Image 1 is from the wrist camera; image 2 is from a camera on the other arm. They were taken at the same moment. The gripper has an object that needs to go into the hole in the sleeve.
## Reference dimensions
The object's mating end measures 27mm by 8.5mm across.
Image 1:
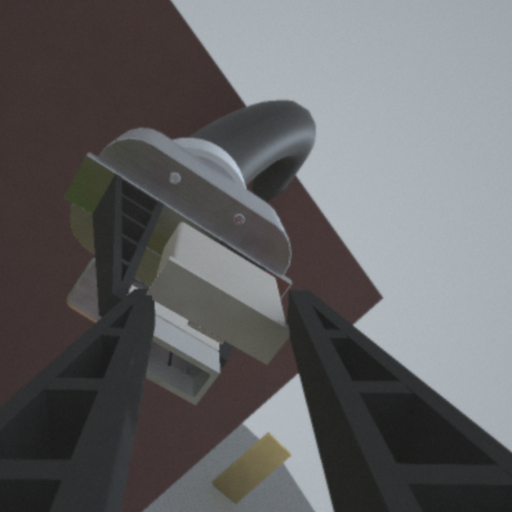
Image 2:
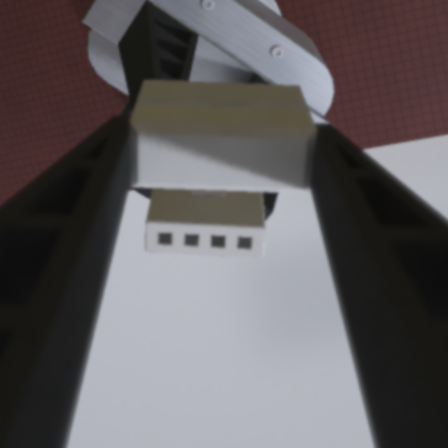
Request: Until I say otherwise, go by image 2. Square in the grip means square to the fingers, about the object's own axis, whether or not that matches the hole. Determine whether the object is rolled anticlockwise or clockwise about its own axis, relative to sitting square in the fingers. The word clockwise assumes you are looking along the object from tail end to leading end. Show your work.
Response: Across its leading end, its midline runs from (144, 237) to (264, 244)
Square in the fingers, that would run from (154, 211) to (253, 269)
So it's rolled about 32° clockwise
=> clockwise

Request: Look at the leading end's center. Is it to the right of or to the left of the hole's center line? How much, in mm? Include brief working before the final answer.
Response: Leading end at (204, 240), hole at (220, 111)
Gap along the axis ≈ 3.4 mm
Pushed straight in, it lands at (204, 249)
Its miss has a component of 14.4 px to the left
Scale that way ≈ 4.77 px/mm
Offset = 14.4 / 4.77 = 3.0 mm
=> left, 3.0 mm

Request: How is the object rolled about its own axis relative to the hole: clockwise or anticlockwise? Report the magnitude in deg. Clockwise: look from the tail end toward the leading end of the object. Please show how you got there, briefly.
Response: Across its leading end, its midline runs from (144, 237) to (264, 244)
Matched to the hole, that would run from (144, 238) to (264, 243)
So it's rolled about 1° anticlockwise
=> anticlockwise, 1°

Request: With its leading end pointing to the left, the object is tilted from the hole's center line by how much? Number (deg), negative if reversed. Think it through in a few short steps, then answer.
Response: Leading end at (204, 240)
20 mm back along its center line: (207, 195)
If it were straight, that would be at (206, 198)
The difference has a component of 1.1 px to the right
At about 3.94 px/mm, that's 1.1 / 3.94 = 0.3 mm
Its tail end leans asin(0.3 / 20) = 1° that way, so its leading end points to the left
=> 1

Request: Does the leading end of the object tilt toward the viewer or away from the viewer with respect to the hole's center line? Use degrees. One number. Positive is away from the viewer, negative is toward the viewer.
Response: 3

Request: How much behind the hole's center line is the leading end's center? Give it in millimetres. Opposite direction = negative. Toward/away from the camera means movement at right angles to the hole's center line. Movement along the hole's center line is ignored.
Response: 32.4

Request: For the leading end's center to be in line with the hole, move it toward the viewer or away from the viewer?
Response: toward
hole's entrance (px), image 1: (159, 362)
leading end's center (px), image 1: (220, 264)
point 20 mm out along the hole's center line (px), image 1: (152, 403)
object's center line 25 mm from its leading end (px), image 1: (220, 310)
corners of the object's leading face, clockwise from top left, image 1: (181, 220), (276, 278), (257, 305), (162, 249)
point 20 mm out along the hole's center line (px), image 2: (220, 80)
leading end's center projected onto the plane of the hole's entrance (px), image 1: (220, 259)
